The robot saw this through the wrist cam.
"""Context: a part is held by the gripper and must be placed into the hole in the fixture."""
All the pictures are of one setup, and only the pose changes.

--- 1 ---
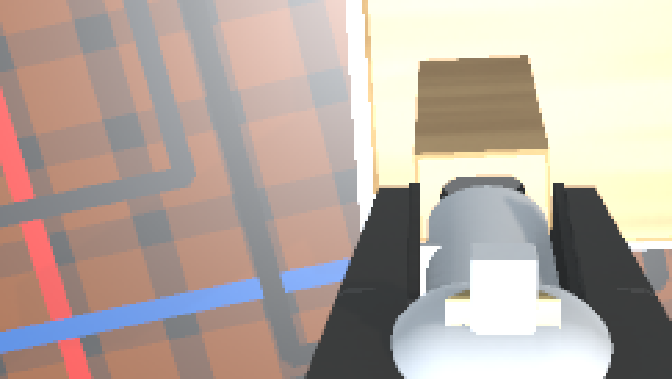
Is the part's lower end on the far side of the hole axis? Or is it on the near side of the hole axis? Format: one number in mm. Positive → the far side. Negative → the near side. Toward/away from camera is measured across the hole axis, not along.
-1.3

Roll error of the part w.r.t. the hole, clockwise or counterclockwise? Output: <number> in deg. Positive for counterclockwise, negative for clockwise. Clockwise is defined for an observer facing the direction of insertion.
-3

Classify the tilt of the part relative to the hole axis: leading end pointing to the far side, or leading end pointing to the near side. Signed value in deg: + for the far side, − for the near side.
0

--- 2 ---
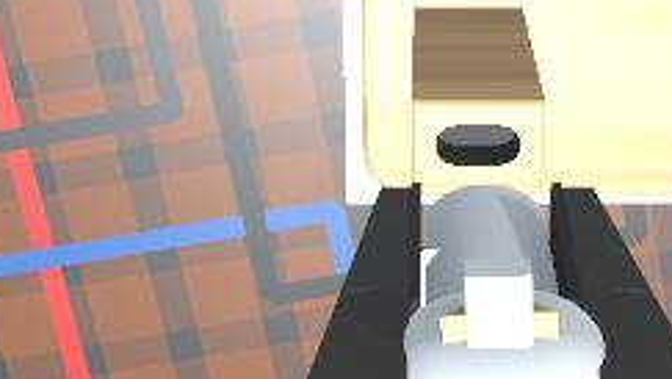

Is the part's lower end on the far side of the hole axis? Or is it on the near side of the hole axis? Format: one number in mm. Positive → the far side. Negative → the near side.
2.2

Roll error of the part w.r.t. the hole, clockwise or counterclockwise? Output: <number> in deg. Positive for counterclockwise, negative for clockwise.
3

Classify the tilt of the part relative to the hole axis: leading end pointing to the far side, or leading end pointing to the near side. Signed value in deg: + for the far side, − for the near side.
0

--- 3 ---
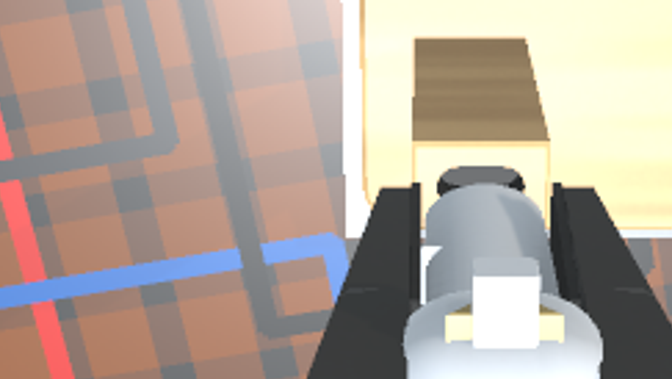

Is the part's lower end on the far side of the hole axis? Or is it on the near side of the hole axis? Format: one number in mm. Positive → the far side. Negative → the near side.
0.0

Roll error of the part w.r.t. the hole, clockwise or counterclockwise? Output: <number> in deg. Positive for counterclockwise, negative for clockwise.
0

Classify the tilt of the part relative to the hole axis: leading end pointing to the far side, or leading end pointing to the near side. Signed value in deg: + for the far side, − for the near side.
0

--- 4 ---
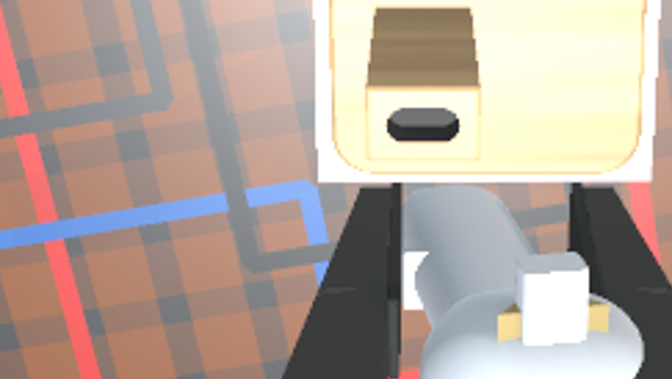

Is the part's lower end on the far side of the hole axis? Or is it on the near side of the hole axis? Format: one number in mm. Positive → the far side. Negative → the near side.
-3.7

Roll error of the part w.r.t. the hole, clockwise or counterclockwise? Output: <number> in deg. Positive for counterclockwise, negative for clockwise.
0

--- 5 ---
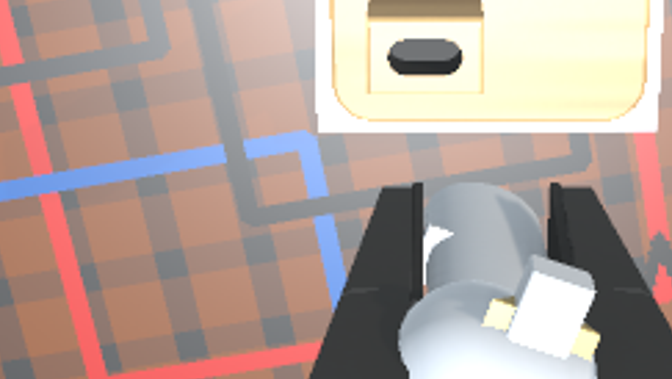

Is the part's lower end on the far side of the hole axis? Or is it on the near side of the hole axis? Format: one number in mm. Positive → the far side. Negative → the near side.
5.1

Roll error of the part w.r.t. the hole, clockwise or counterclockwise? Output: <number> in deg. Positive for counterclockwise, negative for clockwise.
-20

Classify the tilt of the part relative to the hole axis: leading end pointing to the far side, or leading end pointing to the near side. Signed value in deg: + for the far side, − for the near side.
0

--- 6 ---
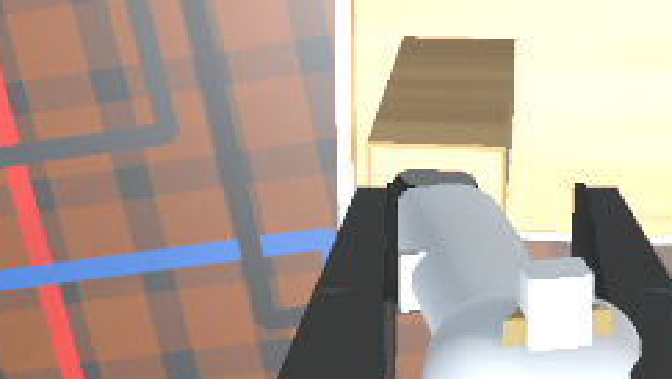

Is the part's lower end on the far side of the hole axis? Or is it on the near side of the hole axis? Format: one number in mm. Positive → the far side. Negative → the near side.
-0.1

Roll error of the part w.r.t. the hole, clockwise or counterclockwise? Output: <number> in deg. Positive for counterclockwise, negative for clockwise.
0
